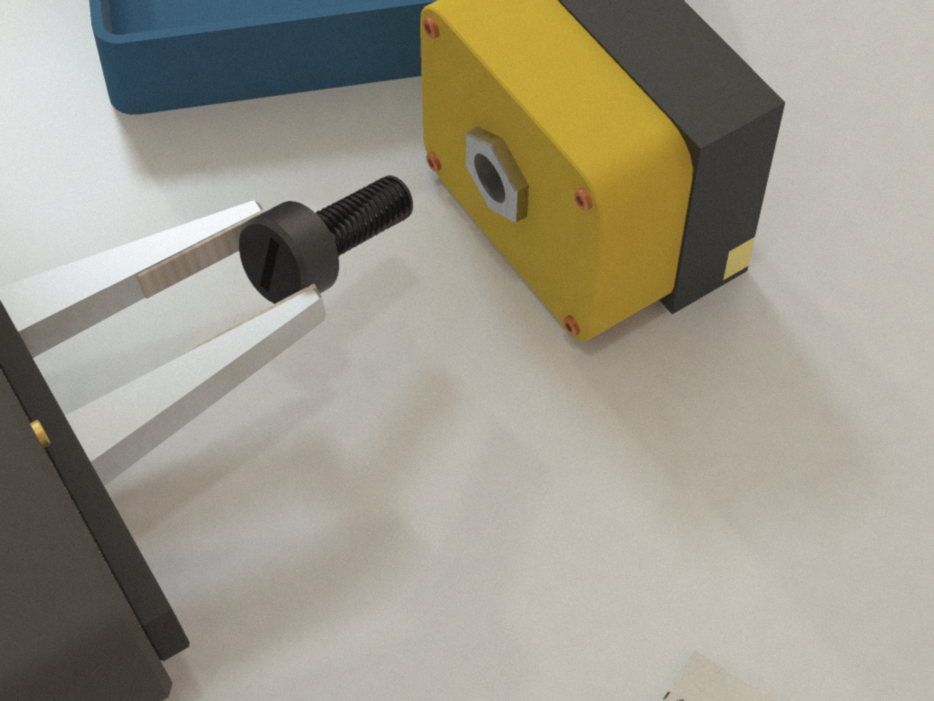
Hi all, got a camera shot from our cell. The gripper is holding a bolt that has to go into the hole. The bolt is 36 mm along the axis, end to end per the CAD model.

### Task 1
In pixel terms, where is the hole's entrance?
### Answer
(489, 178)
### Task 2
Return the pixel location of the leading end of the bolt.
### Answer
(396, 196)
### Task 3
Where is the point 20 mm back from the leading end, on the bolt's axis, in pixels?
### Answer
(327, 234)
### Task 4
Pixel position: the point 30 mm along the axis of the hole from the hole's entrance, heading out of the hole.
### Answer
(365, 244)
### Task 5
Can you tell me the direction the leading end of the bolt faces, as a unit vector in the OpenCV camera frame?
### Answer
[0.66, -0.42, 0.63]
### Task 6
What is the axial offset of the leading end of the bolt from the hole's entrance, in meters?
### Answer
0.018
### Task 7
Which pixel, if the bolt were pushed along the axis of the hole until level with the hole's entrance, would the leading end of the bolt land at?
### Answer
(471, 157)
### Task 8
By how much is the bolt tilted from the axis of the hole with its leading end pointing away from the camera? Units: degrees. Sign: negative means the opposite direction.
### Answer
+21
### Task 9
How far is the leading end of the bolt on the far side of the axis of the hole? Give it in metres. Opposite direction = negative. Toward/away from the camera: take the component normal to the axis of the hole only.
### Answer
+0.004
